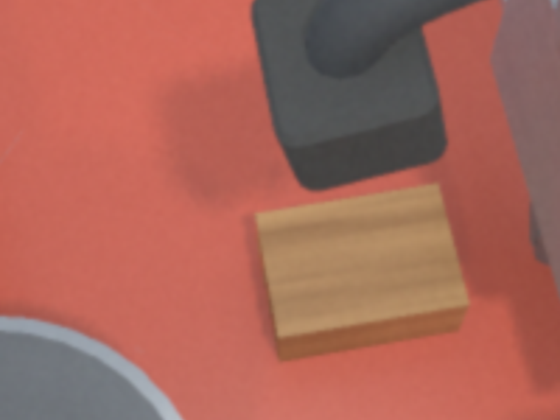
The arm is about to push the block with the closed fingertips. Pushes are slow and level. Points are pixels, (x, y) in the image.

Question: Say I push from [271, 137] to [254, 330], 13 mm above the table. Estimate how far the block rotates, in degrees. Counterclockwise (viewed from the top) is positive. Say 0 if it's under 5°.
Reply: 51

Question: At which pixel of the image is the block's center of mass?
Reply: [358, 273]

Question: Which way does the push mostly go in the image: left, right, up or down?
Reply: down
